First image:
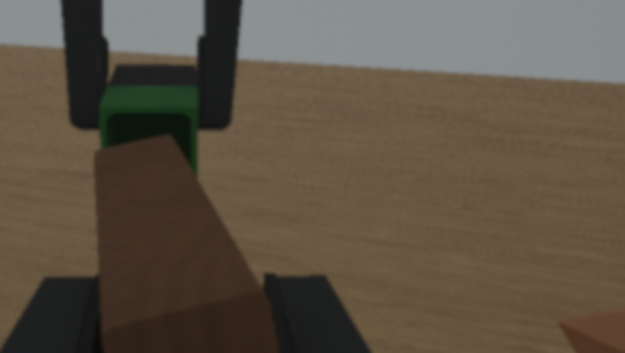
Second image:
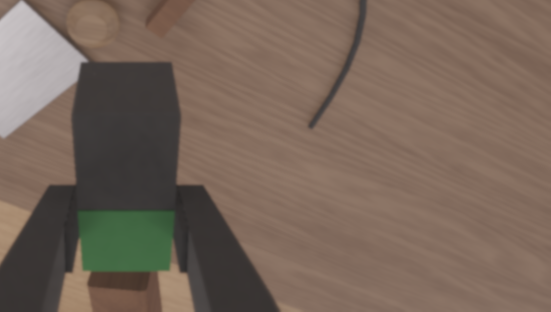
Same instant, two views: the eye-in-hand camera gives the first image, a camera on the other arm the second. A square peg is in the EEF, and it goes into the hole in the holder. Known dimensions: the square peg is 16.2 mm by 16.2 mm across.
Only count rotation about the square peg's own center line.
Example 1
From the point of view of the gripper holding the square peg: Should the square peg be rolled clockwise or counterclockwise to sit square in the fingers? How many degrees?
clockwise, 12°

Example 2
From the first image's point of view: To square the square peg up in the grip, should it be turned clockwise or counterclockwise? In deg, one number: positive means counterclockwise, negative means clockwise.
-12

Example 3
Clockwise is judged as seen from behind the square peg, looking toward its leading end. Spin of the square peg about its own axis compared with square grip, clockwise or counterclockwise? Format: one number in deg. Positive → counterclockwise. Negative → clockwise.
12

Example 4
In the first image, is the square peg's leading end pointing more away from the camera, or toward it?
away
